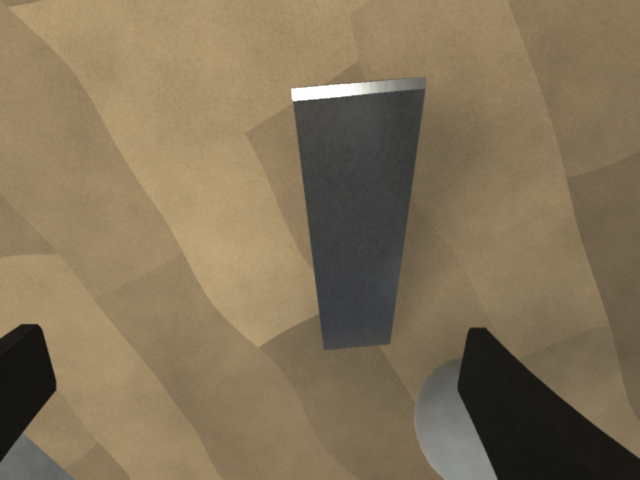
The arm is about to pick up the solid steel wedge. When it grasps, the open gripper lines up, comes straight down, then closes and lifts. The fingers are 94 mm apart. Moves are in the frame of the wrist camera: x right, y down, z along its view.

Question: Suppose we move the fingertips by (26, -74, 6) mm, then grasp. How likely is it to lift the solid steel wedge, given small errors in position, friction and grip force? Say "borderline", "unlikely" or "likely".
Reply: borderline

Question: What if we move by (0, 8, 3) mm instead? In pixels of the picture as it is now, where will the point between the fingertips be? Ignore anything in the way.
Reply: (262, 387)

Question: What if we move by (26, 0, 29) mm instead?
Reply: (361, 328)
